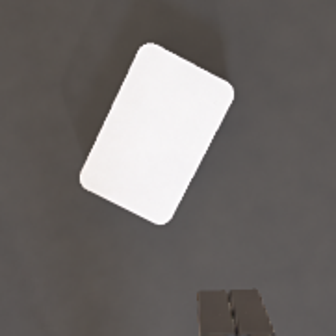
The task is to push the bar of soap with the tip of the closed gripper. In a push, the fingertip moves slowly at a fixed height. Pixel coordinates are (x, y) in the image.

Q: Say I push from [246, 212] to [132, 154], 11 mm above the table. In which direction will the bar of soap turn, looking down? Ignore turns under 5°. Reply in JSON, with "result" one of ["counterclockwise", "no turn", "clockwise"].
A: {"result": "clockwise"}
